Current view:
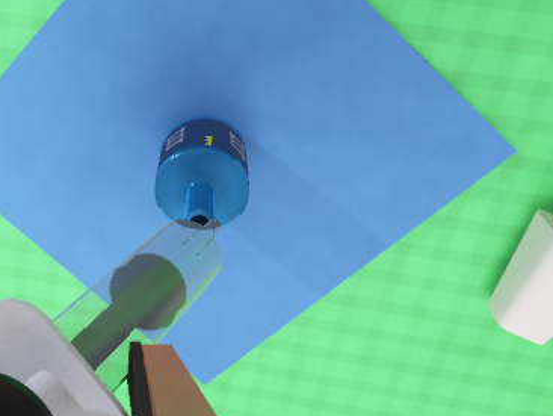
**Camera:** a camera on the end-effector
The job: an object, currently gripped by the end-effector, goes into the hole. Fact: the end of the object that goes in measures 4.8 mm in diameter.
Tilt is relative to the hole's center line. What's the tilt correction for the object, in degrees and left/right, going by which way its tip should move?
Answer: 20° left
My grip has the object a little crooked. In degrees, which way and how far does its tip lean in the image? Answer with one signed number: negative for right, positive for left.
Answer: -20°
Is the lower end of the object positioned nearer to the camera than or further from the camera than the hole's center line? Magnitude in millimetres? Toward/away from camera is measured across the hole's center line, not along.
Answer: nearer, 1 mm
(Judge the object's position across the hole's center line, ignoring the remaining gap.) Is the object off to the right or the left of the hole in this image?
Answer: The right
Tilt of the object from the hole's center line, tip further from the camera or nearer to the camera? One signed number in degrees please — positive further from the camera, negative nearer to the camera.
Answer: 5
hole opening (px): (199, 224)
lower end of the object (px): (214, 225)
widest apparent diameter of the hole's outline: 20 px
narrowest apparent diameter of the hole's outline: 18 px
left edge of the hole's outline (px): (189, 223)
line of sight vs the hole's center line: 27°
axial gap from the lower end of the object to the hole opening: 2 mm
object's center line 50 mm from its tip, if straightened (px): (213, 327)
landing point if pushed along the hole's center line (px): (214, 222)
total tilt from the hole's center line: 20°
